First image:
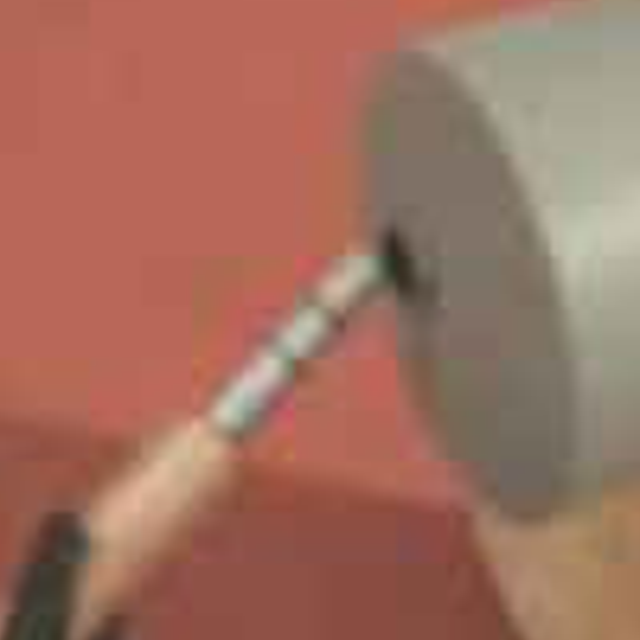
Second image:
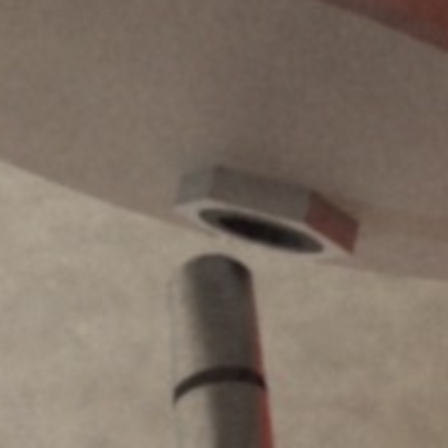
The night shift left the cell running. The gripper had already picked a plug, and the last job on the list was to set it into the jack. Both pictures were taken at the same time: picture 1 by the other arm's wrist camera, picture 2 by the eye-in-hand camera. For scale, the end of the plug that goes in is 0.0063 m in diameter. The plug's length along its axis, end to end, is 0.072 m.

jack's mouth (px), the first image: (398, 263)
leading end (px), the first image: (374, 259)
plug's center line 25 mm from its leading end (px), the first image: (241, 405)
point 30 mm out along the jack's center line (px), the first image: (177, 325)
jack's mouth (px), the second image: (260, 231)
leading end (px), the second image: (209, 270)
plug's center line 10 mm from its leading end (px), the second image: (221, 406)
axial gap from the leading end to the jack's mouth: 3.8 mm
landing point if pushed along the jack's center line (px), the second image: (223, 220)
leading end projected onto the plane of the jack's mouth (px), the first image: (402, 251)
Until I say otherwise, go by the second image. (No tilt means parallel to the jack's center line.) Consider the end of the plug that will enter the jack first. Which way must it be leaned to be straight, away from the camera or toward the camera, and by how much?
Toward the camera, 26°
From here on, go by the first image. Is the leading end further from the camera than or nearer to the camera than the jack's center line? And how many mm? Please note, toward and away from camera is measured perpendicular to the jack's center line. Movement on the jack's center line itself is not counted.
2.7 mm nearer
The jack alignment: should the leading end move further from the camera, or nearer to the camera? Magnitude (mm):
2.7 mm further
